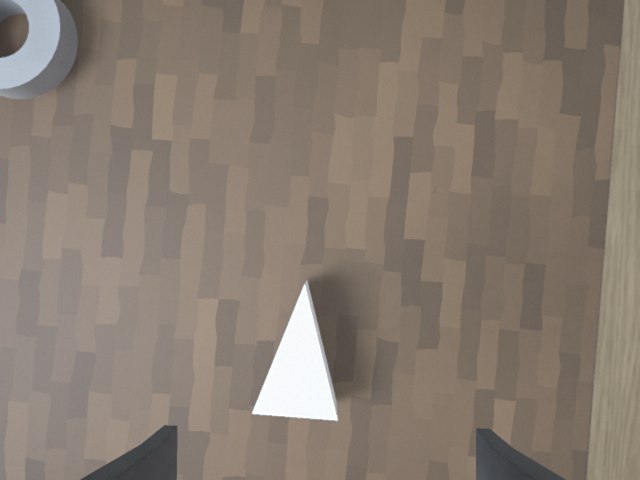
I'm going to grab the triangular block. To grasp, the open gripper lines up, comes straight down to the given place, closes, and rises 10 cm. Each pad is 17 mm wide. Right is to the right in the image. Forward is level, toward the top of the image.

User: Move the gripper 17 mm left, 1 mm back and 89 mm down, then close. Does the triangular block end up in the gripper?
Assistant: No.
